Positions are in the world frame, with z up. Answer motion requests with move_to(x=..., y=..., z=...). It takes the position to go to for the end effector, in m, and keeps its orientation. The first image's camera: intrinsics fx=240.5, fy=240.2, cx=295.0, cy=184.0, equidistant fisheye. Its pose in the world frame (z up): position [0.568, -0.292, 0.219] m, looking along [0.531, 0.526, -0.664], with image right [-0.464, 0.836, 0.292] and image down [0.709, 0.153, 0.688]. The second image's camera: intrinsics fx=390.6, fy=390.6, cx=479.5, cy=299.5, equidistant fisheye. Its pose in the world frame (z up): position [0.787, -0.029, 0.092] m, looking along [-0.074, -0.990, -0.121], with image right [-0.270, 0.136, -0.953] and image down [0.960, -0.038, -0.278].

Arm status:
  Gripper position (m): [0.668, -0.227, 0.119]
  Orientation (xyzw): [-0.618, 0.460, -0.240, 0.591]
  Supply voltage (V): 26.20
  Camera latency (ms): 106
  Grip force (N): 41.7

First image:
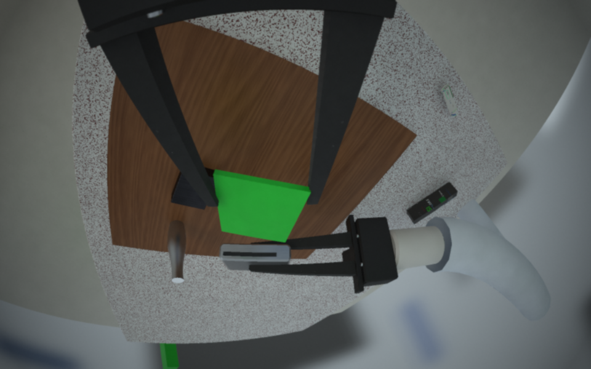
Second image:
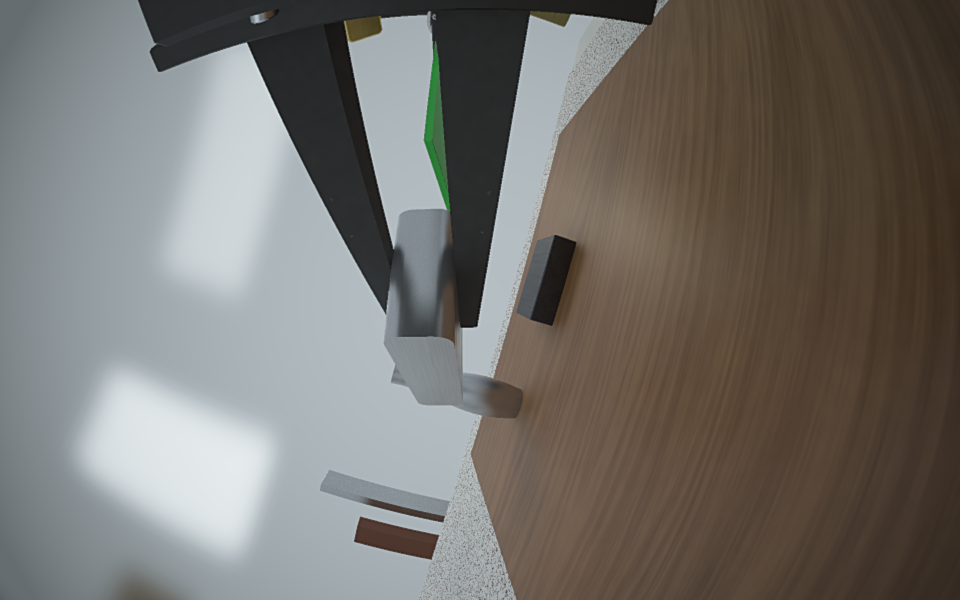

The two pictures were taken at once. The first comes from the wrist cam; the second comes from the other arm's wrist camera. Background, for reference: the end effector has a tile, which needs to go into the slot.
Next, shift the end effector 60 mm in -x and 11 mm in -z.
move_to(x=0.608, y=-0.227, z=0.108)

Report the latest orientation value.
[-0.618, 0.460, -0.240, 0.591]

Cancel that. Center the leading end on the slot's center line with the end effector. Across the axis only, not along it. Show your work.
Now at [0.668, -0.227, 0.119]
Move by [0.004, -0.007, 0.001]
x: 0.668 + 0.004 = 0.672
y: -0.227 - 0.007 = -0.234
z: 0.119 + 0.001 = 0.120
So: move_to(x=0.672, y=-0.234, z=0.120)
